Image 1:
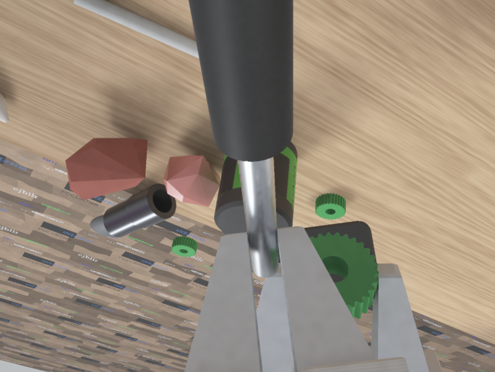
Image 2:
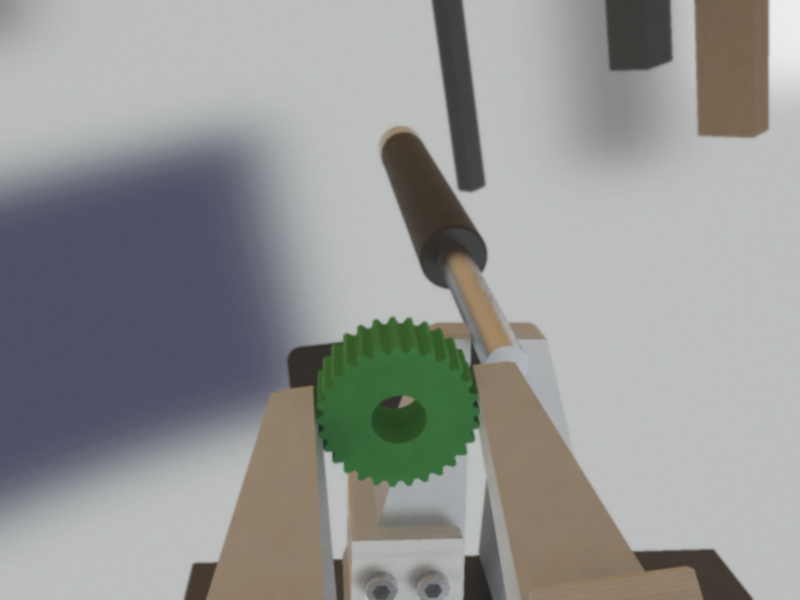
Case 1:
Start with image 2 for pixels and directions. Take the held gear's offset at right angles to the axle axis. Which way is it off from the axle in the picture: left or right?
Left
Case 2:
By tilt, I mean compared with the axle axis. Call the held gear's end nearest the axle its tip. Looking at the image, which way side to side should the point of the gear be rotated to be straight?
Left
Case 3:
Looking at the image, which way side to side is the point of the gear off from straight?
Right
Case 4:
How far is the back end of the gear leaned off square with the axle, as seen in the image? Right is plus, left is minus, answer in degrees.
-2°
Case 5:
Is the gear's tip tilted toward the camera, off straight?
Yes.
